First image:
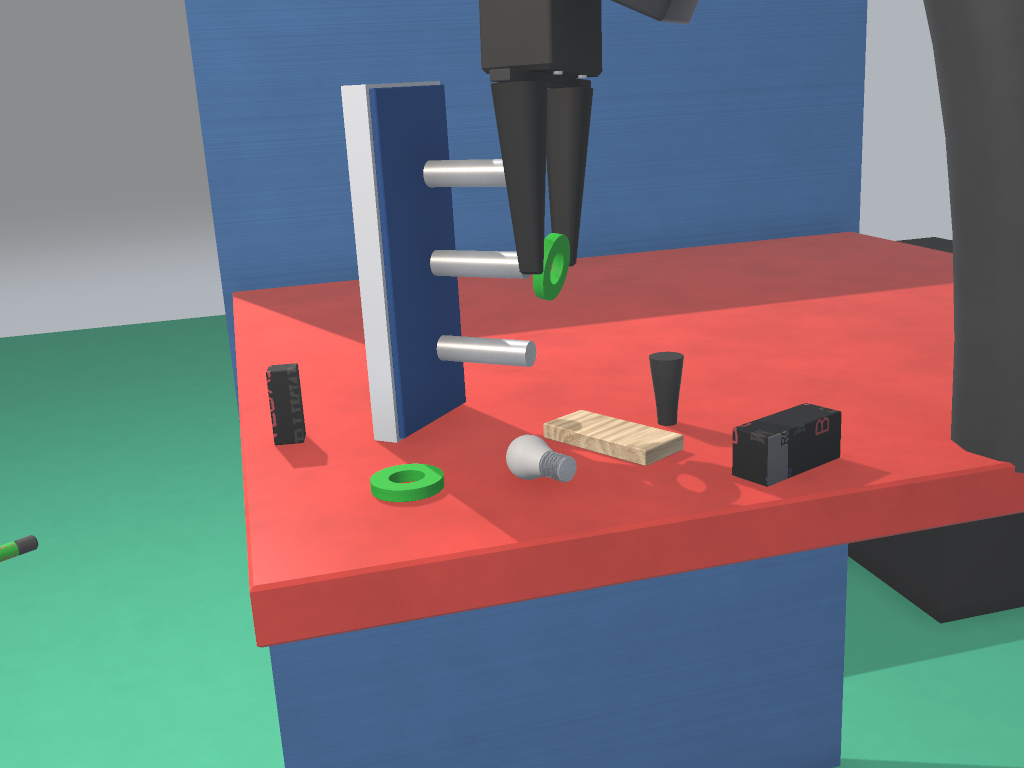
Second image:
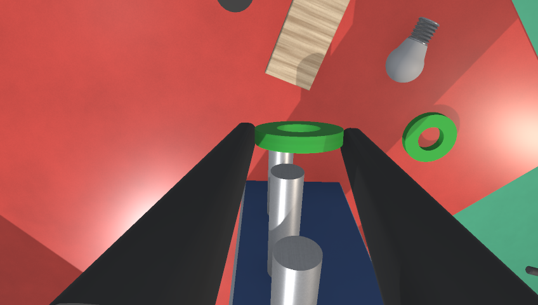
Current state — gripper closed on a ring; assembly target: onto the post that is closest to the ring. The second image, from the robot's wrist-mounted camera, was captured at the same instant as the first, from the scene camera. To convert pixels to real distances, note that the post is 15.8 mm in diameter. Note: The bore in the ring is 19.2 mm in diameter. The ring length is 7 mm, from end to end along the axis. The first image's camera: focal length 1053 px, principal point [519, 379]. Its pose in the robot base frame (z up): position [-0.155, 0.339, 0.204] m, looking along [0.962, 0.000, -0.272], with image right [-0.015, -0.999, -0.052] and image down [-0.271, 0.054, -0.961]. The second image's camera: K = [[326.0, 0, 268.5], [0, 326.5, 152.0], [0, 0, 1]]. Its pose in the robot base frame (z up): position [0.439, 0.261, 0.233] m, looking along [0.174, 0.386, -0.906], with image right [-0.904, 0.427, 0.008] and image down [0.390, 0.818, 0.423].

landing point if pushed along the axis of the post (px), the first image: [523, 265]
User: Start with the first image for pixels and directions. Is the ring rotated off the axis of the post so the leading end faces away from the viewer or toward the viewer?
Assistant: toward
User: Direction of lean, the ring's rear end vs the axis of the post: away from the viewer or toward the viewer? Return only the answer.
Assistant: away
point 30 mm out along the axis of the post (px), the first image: [573, 266]
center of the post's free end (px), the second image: [287, 171]
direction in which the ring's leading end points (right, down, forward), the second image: [0.00, 0.97, 0.25]
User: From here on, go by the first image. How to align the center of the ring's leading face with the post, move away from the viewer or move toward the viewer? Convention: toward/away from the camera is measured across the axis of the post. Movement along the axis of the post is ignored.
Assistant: away
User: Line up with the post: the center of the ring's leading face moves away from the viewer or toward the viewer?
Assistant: away
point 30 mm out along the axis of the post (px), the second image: [291, 109]
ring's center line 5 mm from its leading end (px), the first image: [554, 267]
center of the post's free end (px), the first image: [526, 265]
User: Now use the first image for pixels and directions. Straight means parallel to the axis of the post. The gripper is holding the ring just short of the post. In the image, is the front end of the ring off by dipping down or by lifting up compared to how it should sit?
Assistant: up
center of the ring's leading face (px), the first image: [546, 265]
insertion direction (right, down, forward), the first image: [-0.90, -0.07, 0.43]
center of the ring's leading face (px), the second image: [298, 142]
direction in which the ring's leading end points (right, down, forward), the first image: [-0.90, -0.24, 0.36]
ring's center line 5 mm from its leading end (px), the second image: [298, 131]
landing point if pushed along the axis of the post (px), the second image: [296, 172]
